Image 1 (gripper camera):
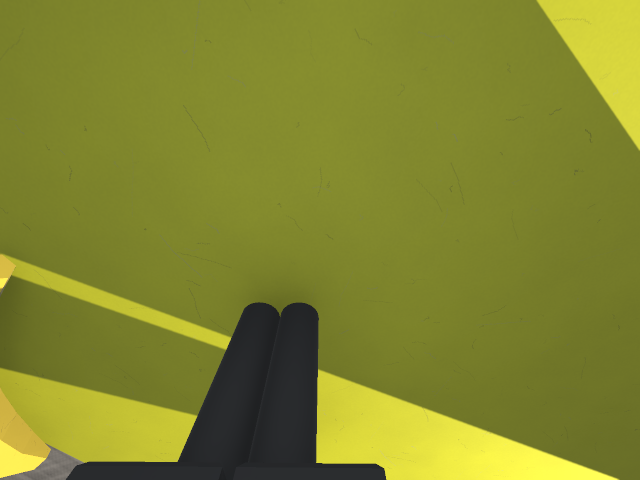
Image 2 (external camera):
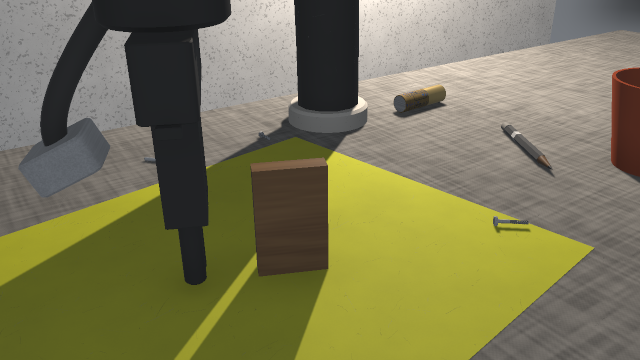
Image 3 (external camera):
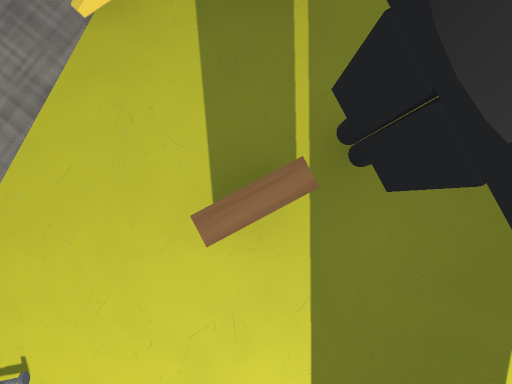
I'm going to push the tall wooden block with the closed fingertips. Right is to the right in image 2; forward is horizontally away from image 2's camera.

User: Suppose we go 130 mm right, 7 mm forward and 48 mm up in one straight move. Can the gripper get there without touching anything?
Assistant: No
